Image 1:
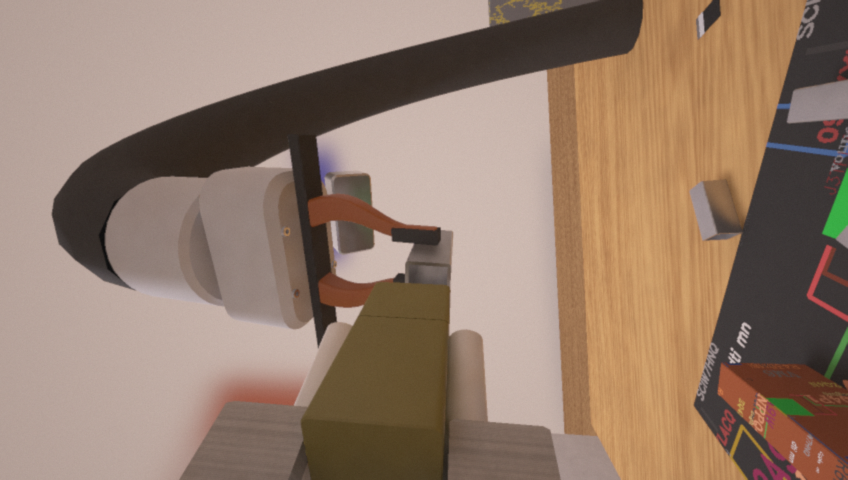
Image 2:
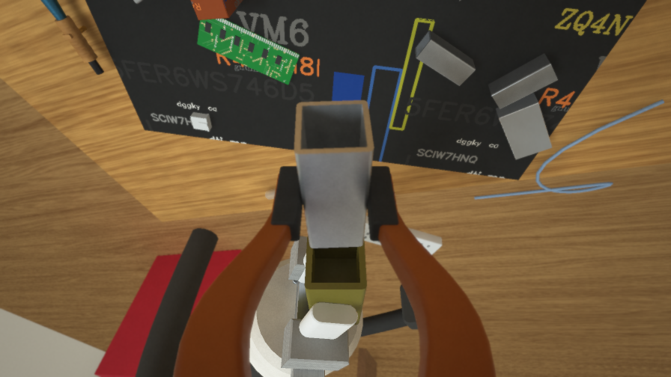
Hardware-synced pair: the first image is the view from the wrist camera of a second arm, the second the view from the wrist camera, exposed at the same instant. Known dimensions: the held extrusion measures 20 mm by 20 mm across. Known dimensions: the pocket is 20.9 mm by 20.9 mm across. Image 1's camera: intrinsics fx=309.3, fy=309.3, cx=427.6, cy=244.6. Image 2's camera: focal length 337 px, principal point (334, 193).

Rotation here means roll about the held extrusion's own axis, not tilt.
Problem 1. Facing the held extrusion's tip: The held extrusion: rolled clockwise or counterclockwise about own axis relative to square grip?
Clockwise
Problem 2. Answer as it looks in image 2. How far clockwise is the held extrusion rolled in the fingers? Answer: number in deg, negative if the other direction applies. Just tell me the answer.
-2
